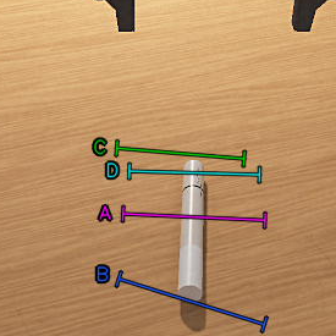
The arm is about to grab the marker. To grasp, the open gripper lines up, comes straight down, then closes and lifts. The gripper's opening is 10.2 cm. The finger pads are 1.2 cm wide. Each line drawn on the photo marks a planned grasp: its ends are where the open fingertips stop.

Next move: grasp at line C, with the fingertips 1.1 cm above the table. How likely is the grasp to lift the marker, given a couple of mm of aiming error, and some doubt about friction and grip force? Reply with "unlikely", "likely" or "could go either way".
unlikely
